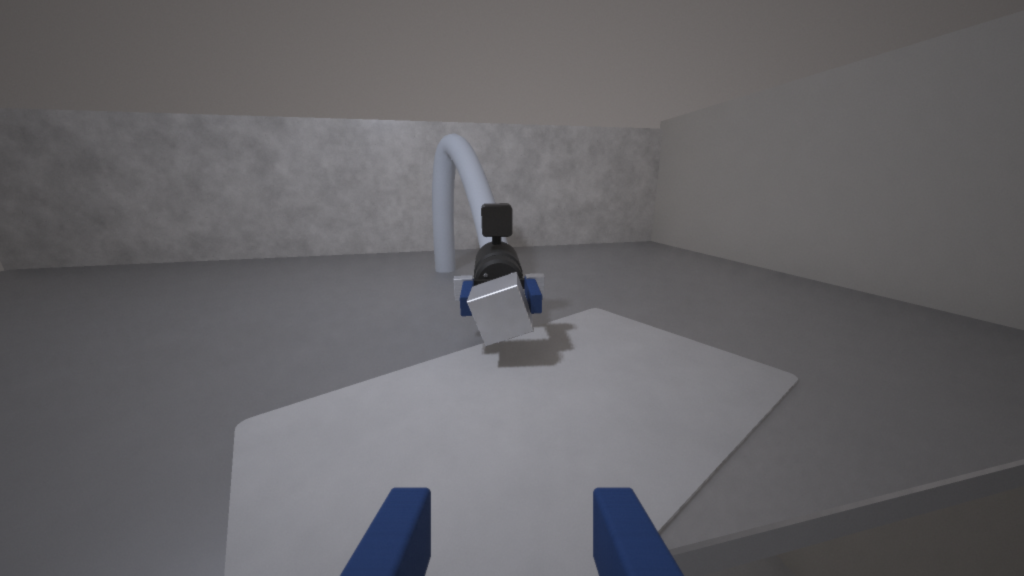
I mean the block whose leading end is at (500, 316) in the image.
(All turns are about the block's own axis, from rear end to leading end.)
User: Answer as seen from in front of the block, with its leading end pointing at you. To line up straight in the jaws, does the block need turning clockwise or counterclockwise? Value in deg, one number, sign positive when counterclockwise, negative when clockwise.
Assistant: -19
